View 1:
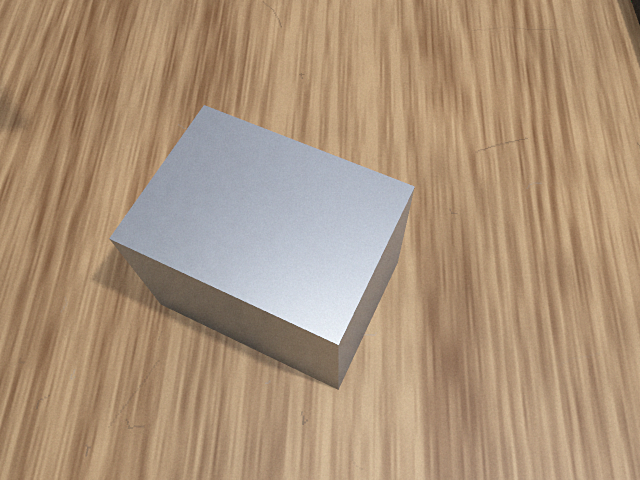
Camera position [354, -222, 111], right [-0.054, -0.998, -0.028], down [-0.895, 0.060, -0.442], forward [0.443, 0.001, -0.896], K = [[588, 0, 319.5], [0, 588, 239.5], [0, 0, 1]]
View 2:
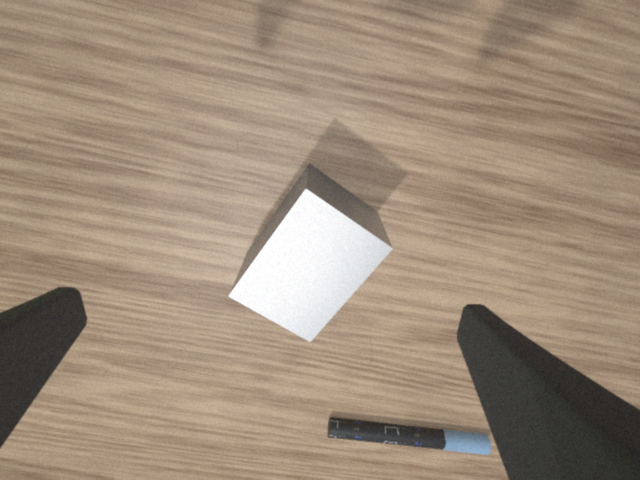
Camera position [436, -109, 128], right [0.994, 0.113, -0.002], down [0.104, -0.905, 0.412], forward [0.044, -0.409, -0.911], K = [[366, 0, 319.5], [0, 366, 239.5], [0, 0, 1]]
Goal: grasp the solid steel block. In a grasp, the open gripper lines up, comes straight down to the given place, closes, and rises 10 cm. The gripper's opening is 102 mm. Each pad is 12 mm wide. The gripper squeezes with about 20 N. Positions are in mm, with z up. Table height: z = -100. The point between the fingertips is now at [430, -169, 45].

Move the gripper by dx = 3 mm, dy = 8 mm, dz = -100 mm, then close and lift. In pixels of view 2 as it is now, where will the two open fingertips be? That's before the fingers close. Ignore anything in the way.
[203, 180] and [402, 189]

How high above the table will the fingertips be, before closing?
45 mm

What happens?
It slips out as the fingers close.

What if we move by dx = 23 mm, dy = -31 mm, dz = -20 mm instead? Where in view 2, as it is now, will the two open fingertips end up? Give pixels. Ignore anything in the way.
[195, 351] and [480, 362]

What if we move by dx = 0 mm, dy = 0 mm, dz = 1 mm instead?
[81, 307] and [461, 323]

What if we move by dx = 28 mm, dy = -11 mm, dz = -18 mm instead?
[209, 311] and [515, 323]
